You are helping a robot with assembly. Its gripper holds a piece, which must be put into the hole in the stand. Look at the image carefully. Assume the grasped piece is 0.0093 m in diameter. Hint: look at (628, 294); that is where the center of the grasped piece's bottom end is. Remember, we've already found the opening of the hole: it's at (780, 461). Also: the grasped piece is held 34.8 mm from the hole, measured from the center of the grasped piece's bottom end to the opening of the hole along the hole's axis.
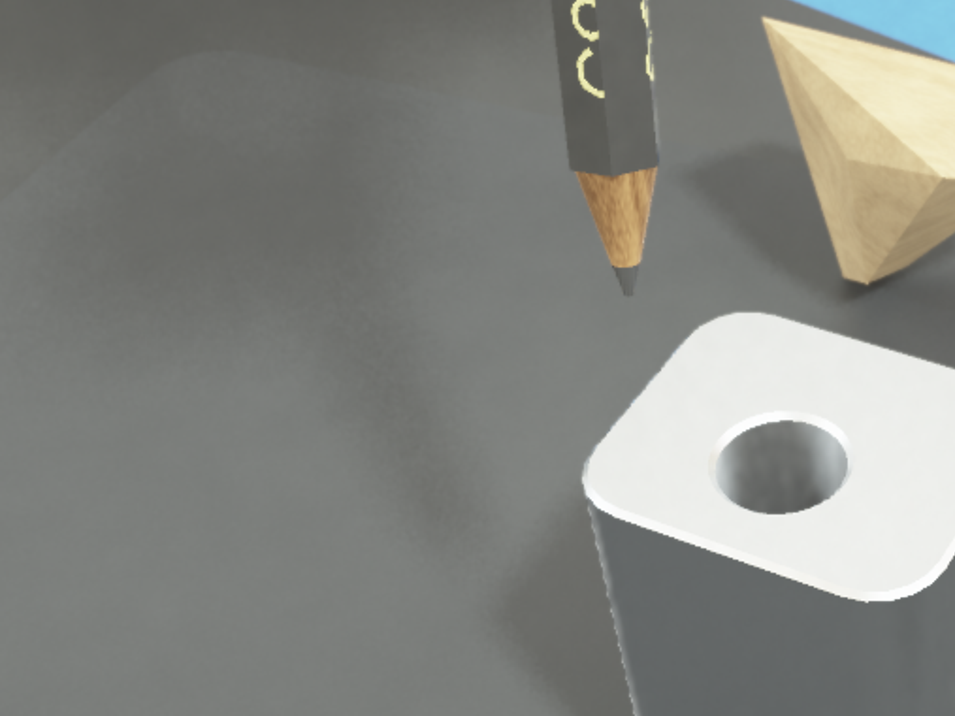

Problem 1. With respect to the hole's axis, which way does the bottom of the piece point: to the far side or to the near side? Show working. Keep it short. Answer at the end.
Bottom at (628, 294)
20 mm back along its center line: (608, 90)
If it were straight, that would be at (597, 120)
The difference has a component of 36.6 px to the far side
At about 6.27 px/mm, that's 36.6 / 6.27 = 5.8 mm
Its top leans asin(5.8 / 20) = 17° that way, so its bottom points to the near side
Answer: Near side
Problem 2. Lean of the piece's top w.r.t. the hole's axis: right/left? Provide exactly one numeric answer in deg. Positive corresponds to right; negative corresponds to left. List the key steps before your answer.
Bottom at (628, 294)
20 mm back along its center line: (608, 90)
If it were straight, that would be at (597, 120)
The difference has a component of 13.5 px right
At about 11.22 px/mm, that's 13.5 / 11.22 = 1.2 mm
Its top leans asin(1.2 / 20) = 3° that way, so its bottom points left
Answer: 3
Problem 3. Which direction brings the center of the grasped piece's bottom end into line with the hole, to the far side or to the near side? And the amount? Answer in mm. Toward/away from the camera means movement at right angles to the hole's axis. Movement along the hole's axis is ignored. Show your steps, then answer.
Bottom at (628, 294), hole at (780, 461)
Gap along the axis ≈ 34.8 mm
Pushed straight in, it lands at (672, 540)
Its miss has a component of 62.2 px to the near side
Scale that way ≈ 6.41 px/mm
Offset = 62.2 / 6.41 = 9.7 mm
Answer: Far side, 9.7 mm
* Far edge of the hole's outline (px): (773, 416)
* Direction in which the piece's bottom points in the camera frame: [0.03, 0.88, 0.47]
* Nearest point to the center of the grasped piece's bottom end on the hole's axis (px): (753, 216)
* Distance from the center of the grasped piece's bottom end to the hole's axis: 16.3 mm
